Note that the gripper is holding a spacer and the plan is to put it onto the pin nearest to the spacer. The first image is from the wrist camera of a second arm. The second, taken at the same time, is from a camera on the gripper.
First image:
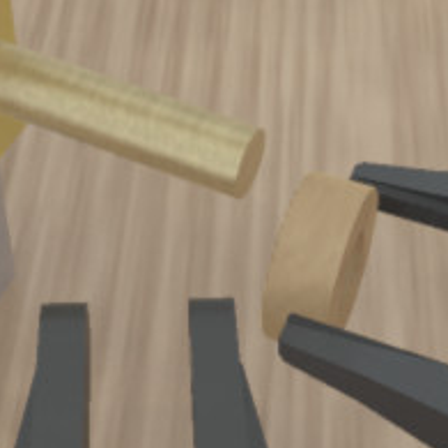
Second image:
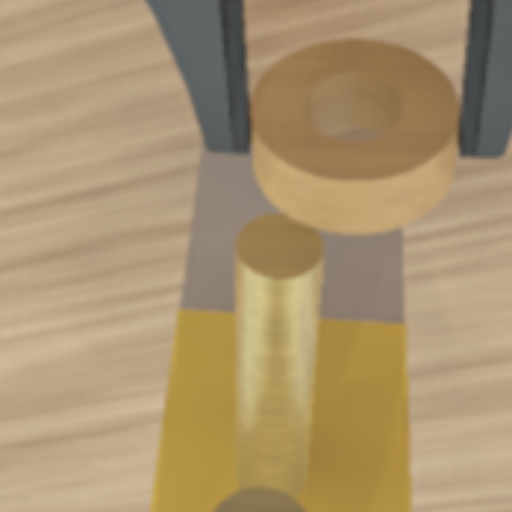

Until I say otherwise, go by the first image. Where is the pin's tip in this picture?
[250, 164]

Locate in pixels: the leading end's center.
[290, 253]

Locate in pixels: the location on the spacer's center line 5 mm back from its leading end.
[323, 263]

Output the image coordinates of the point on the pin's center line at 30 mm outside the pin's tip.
[442, 231]

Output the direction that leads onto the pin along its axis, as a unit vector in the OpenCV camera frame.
[-0.89, -0.29, 0.34]

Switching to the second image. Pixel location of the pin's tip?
[279, 245]

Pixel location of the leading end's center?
[353, 160]

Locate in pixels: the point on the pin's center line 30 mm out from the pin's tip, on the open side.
[286, 68]

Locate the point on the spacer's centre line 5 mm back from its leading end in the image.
[353, 131]

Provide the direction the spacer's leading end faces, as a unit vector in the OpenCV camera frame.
[0.07, 0.74, 0.67]

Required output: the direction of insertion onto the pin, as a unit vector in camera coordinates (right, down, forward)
[0.01, 0.74, 0.67]

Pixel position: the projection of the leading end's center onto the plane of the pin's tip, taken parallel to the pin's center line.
[348, 216]

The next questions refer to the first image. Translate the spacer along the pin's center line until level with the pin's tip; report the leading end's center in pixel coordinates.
[225, 229]

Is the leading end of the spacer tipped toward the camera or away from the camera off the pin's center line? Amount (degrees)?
toward, 1°

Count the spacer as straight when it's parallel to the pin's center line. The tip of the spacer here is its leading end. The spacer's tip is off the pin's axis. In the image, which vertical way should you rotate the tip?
Up

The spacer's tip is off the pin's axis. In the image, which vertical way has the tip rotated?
Down

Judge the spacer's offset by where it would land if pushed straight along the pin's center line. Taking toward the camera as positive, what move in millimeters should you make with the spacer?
-1 mm

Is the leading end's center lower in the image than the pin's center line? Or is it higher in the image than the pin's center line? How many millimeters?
lower, 10 mm

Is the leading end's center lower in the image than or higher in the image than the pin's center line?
lower

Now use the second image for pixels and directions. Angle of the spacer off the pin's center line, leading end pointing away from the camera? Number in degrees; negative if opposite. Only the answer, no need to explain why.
+1
